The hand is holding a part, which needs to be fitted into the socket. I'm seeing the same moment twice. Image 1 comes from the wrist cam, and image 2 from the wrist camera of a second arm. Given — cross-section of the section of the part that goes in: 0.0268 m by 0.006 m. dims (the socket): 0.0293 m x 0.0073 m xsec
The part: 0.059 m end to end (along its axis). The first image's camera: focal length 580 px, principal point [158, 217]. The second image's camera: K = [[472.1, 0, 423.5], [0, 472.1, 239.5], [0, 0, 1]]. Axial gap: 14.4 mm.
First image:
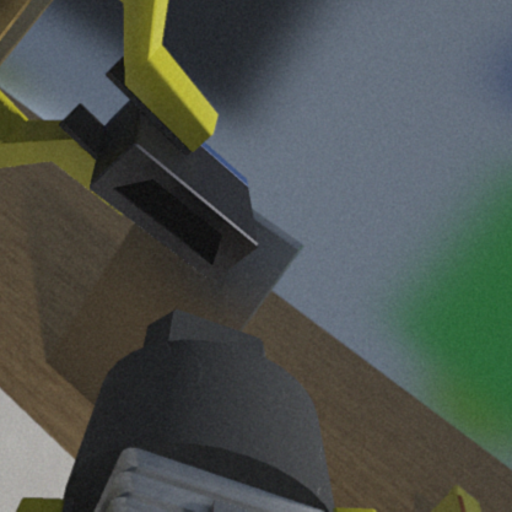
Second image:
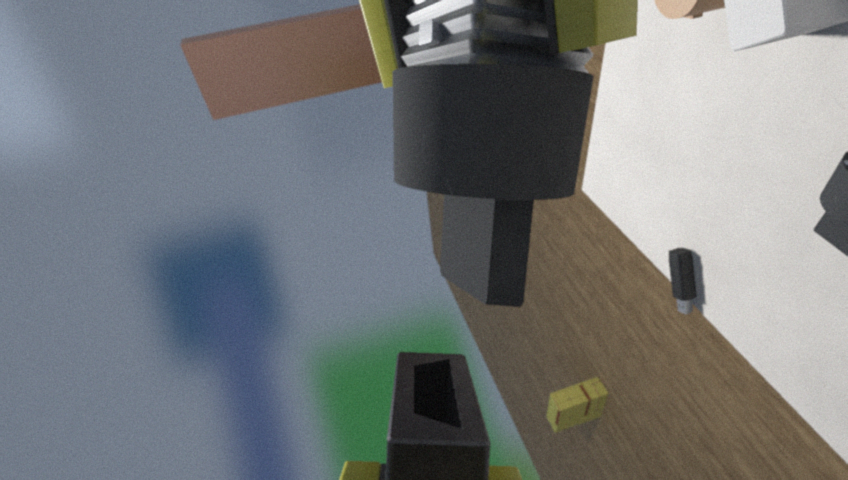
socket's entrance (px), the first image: [176, 218]
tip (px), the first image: [213, 333]
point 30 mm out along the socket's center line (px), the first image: [175, 322]
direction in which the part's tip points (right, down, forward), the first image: [0.13, -0.49, 0.86]
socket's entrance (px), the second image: [434, 387]
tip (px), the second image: [473, 287]
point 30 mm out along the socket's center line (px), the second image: [442, 217]
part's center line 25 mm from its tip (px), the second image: [481, 169]
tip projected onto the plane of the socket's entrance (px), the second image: [469, 352]
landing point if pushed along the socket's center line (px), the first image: [210, 286]

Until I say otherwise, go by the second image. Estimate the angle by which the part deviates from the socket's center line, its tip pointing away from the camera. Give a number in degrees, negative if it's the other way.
8.2

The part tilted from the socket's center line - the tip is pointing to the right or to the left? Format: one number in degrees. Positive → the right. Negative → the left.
-0.6

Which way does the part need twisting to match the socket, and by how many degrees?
Clockwise, 25.2°

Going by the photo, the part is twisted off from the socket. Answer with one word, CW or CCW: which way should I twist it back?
CW

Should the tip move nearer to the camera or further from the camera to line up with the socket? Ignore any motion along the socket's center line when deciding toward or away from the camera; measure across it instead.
nearer

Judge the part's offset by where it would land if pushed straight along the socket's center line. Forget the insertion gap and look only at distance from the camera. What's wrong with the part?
Too far from the camera.

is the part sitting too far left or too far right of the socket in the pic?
too far right

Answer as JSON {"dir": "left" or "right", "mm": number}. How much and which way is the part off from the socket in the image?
{"dir": "right", "mm": 6.4}
